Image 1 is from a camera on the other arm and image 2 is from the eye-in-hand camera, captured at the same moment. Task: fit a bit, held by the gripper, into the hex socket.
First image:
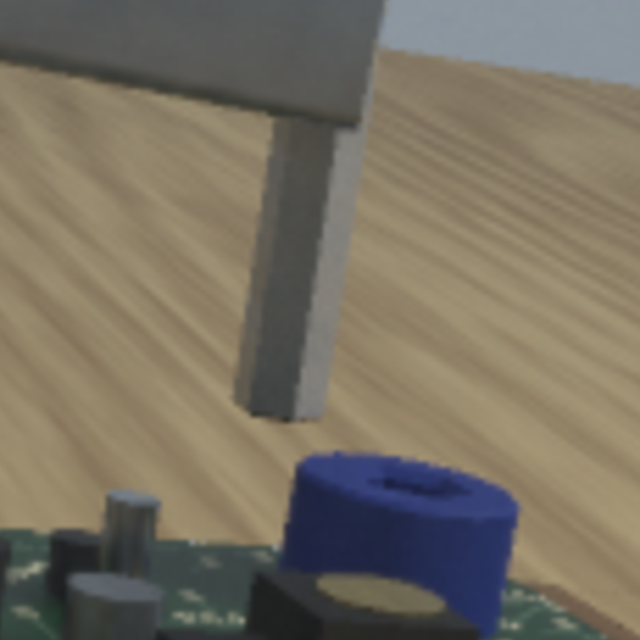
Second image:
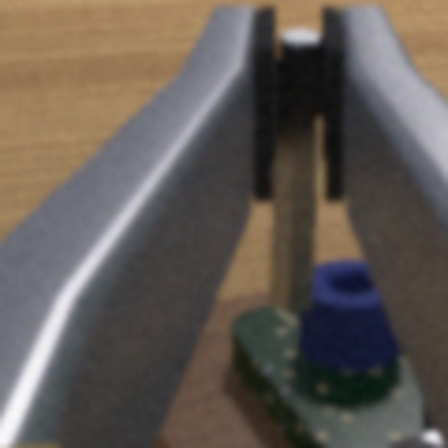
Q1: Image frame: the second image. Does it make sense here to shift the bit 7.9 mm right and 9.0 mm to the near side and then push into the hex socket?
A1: Not yet. That move goes the wrong way. Roll the bit 3.3 deg counterclockwise, as seen from its top. Move the bit 7.9 mm right and 9.0 mm to the far side. Then slide it straight in.
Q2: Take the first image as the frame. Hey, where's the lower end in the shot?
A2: (276, 413)
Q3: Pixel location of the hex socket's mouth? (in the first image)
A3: (408, 480)
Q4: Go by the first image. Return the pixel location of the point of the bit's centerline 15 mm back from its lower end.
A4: (311, 189)
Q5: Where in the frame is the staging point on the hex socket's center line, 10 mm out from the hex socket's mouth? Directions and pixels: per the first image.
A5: (437, 327)
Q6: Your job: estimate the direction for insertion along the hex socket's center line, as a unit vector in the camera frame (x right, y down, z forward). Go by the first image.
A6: [-0.17, 0.98, 0.12]
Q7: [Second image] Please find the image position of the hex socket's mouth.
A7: (351, 281)
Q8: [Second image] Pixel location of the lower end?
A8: (291, 303)
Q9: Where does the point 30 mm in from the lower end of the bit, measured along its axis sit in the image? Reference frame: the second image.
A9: (299, 72)
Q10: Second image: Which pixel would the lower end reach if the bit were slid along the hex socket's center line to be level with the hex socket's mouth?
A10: (291, 312)
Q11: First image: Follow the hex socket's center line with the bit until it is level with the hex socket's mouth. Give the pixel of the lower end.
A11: (273, 431)
